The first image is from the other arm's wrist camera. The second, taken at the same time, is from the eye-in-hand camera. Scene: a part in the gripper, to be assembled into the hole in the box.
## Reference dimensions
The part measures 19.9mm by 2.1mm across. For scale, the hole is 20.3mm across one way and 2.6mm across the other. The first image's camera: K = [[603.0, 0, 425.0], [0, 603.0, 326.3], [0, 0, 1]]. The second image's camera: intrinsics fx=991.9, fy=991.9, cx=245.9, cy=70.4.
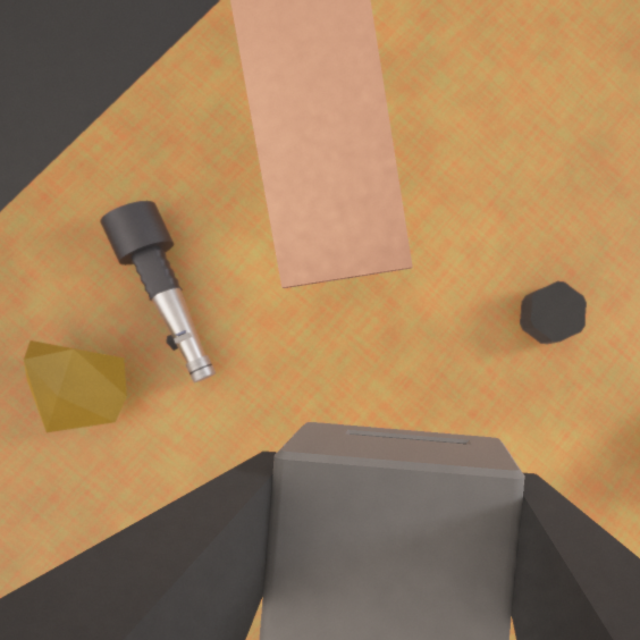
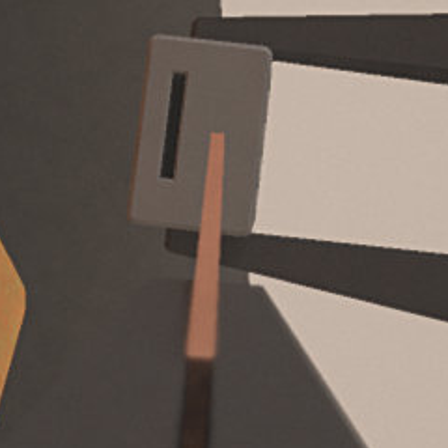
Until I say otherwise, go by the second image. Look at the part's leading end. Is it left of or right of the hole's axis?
right
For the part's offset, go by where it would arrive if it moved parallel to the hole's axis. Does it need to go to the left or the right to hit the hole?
left
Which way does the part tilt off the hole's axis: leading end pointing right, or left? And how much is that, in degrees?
left, 1.8°
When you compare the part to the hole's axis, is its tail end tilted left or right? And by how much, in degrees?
right, 1.8°
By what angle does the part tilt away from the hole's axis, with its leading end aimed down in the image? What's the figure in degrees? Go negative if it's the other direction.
-14.4
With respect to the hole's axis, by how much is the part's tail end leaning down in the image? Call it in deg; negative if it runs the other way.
14.4
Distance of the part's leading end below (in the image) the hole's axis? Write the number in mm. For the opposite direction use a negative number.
12.6
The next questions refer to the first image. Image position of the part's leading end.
[348, 278]
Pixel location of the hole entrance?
[408, 437]
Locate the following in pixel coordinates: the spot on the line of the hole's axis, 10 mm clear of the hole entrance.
[413, 379]
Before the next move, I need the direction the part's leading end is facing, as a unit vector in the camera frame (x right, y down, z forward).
[0.15, 0.98, 0.09]
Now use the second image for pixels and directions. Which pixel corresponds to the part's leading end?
[213, 192]
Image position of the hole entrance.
[172, 125]
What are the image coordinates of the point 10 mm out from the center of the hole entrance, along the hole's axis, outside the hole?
[167, 122]
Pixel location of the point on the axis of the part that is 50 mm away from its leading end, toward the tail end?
[204, 304]
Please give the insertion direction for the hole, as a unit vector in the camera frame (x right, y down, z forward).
[0.02, 0.12, 0.99]
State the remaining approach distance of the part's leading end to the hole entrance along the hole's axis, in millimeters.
25.7 mm
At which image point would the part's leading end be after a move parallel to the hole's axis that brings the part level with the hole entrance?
[220, 191]
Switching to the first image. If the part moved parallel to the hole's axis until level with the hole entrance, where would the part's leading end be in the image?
[334, 445]
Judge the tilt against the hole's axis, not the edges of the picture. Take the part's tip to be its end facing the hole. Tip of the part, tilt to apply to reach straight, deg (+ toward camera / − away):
2.8°
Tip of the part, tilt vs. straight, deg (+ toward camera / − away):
-2.8°
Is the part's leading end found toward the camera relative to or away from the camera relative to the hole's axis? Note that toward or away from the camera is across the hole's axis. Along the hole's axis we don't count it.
toward
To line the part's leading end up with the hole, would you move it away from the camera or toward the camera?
away
